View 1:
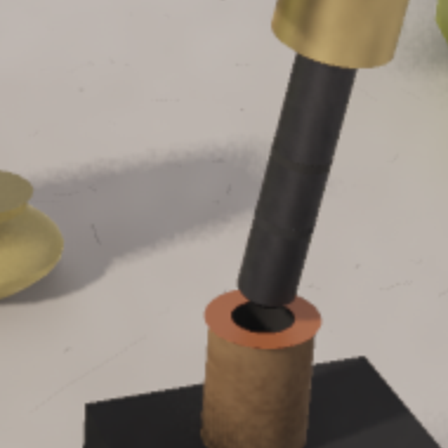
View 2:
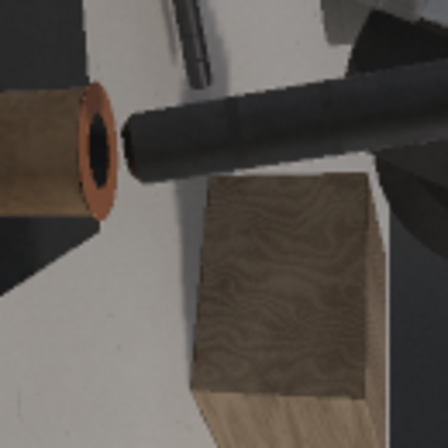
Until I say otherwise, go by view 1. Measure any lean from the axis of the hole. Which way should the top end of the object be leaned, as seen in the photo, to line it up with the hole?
Left
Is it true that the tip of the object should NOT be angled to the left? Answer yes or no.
yes
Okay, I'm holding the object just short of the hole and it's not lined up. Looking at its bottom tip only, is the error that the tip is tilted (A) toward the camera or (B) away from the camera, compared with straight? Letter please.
B
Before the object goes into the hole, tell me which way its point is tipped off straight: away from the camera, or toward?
Away
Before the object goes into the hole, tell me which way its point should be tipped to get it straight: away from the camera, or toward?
Toward
